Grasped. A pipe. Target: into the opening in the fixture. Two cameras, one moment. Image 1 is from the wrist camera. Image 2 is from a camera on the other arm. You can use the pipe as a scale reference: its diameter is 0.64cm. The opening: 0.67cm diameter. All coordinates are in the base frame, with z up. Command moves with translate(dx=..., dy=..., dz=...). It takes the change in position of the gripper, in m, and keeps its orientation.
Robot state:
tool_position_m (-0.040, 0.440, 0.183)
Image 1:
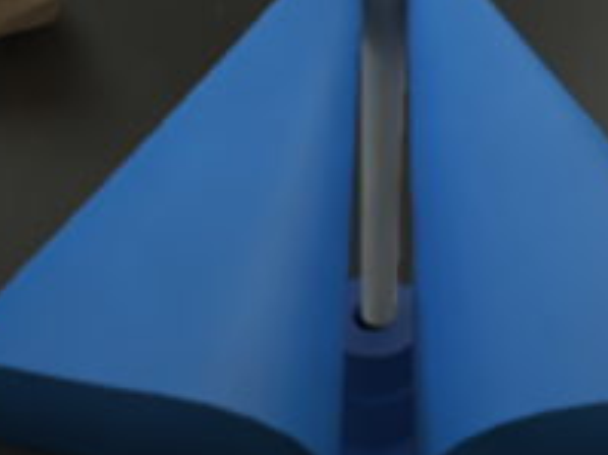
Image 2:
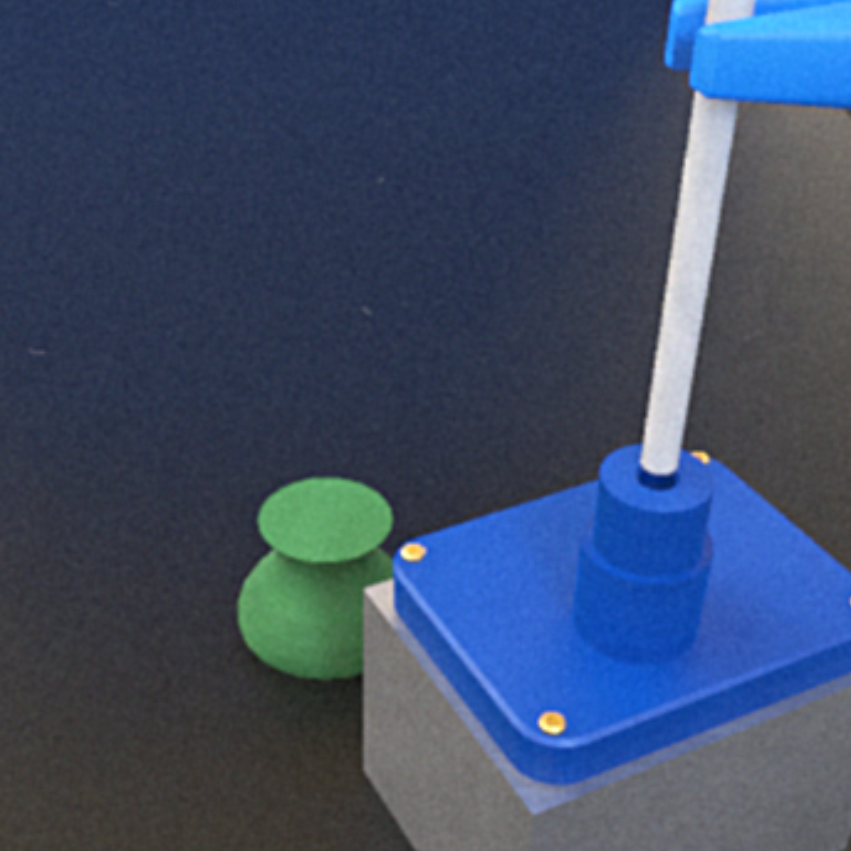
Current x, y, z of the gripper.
(-0.040, 0.440, 0.183)

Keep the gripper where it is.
translate(dx=0.000, dy=0.000, dz=0.000)
